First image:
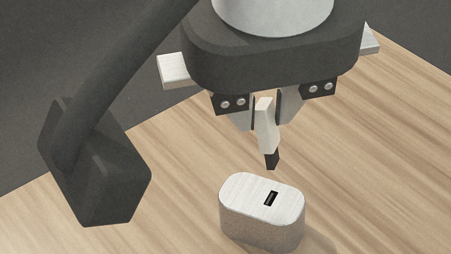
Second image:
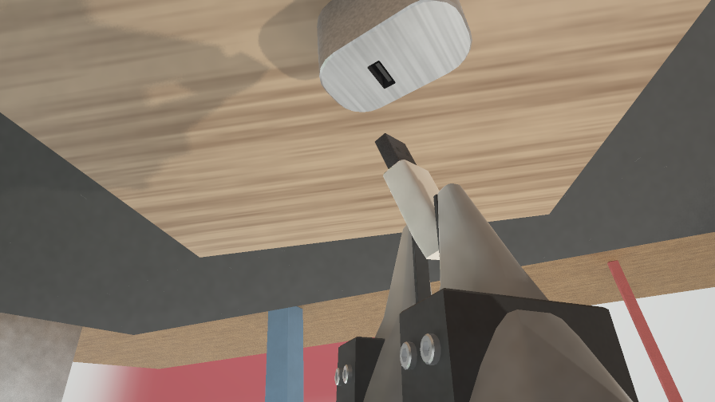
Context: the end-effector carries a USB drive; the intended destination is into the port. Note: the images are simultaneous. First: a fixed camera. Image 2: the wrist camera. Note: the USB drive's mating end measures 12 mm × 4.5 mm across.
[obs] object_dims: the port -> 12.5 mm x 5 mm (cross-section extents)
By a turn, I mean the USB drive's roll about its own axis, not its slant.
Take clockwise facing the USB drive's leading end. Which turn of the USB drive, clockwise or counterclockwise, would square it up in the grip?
clockwise
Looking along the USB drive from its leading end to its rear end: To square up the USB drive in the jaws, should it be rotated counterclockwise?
no
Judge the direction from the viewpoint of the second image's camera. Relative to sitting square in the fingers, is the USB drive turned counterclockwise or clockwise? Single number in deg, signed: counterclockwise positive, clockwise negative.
-32
